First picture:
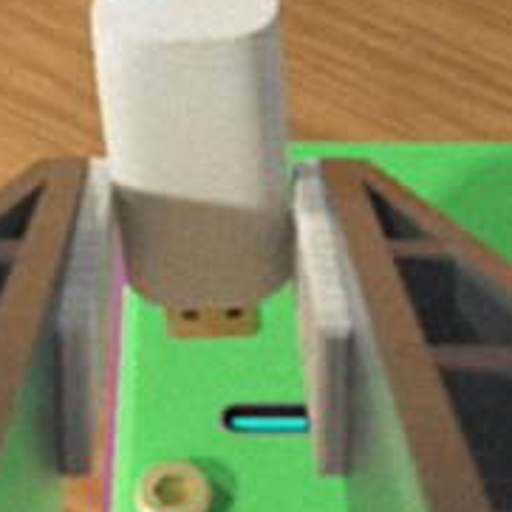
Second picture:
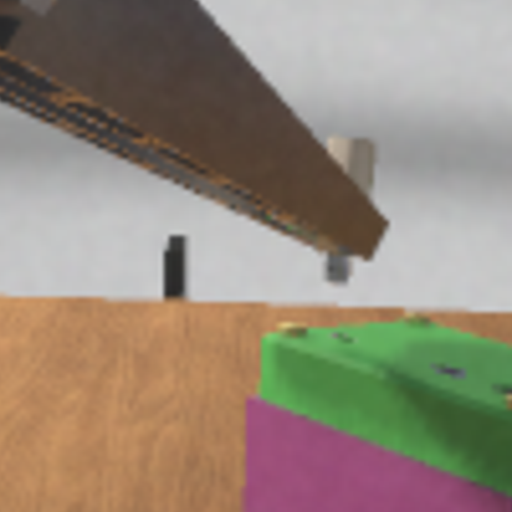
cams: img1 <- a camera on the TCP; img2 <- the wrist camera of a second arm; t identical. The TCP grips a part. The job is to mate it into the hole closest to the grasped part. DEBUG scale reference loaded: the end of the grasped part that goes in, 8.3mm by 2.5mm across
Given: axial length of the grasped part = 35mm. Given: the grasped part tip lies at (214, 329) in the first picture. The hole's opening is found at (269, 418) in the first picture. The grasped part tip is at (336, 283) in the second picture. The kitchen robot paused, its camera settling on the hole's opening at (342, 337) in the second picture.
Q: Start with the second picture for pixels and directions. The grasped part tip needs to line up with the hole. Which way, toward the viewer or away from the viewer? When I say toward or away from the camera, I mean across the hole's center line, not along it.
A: toward
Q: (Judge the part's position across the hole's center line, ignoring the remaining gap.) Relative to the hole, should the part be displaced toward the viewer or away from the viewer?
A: Toward the viewer
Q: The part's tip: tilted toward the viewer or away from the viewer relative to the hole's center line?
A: toward
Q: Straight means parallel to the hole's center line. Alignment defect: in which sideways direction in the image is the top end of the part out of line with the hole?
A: Right
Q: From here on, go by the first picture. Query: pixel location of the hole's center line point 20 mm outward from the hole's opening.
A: (272, 282)
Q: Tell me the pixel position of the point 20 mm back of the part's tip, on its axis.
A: (198, 157)
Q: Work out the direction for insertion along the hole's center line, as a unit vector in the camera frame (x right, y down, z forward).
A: [0.01, 0.72, 0.69]
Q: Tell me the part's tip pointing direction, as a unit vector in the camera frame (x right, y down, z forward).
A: [0.07, 0.79, 0.61]
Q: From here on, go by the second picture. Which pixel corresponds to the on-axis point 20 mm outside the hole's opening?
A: (347, 255)
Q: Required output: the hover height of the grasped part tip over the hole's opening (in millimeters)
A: 12.4
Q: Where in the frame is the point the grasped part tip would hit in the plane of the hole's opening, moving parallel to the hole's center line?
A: (333, 333)
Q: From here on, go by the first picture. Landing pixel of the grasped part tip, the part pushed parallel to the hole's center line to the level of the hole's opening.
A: (216, 410)
